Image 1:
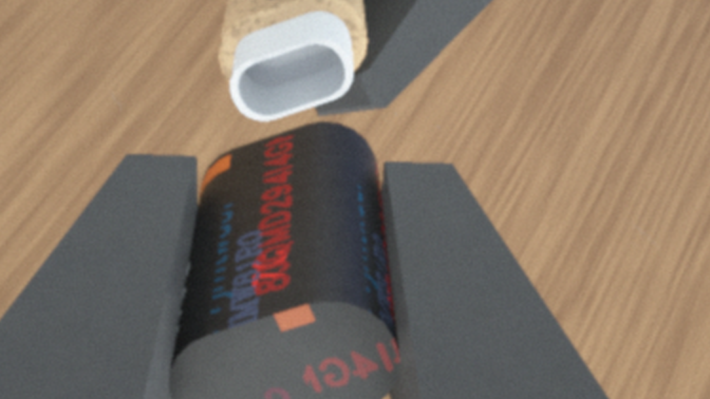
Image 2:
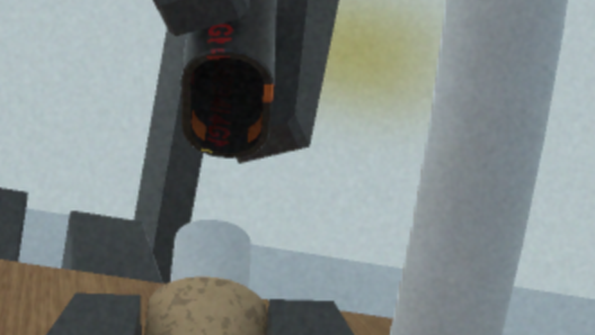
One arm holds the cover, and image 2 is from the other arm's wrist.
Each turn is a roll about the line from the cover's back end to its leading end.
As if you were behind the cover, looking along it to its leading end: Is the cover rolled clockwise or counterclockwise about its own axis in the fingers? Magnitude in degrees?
counterclockwise, 22.4°
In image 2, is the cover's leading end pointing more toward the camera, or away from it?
toward
